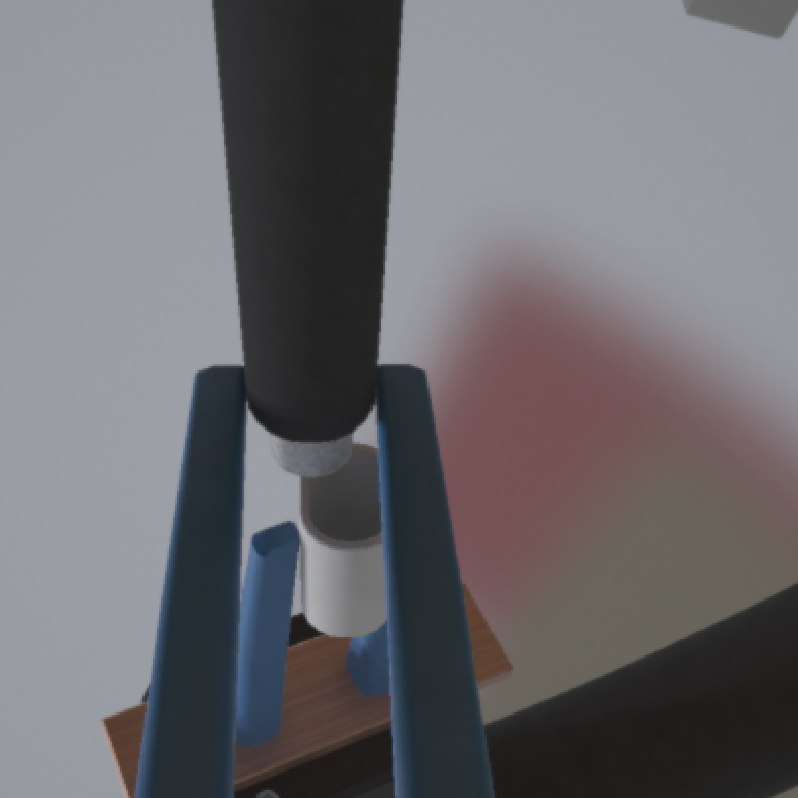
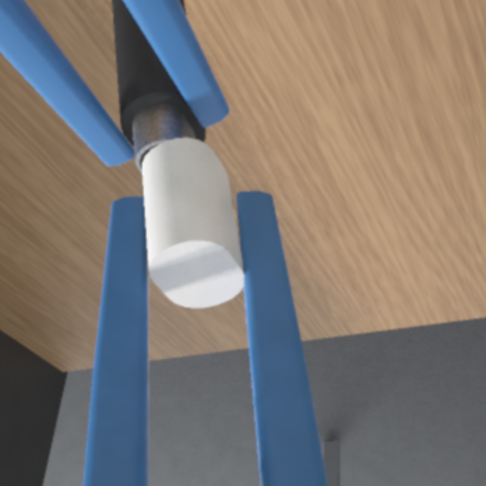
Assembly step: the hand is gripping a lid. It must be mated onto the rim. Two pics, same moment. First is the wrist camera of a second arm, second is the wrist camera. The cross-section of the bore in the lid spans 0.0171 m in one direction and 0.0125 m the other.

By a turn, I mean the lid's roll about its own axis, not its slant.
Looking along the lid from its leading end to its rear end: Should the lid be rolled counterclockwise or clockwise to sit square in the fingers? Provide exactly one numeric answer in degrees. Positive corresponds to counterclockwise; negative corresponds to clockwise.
24

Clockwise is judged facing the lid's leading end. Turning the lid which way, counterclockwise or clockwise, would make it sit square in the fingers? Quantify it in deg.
24 degrees counterclockwise

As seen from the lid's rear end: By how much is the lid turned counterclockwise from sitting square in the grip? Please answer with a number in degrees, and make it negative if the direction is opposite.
24

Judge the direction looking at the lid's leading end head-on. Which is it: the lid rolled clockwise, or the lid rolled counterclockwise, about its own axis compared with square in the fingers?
Clockwise
